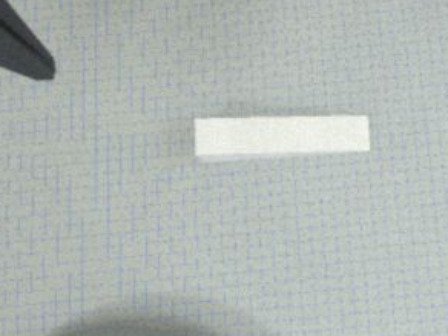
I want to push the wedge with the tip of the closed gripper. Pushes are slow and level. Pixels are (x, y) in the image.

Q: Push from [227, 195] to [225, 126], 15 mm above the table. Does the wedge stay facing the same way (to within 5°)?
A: No
